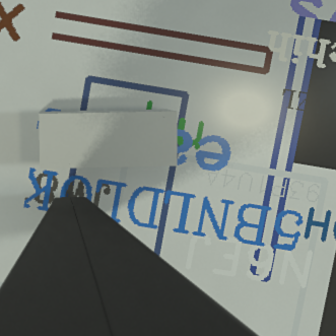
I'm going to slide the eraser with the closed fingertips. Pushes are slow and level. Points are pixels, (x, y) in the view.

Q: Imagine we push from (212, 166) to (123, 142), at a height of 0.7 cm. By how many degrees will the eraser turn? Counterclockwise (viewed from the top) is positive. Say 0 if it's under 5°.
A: 0
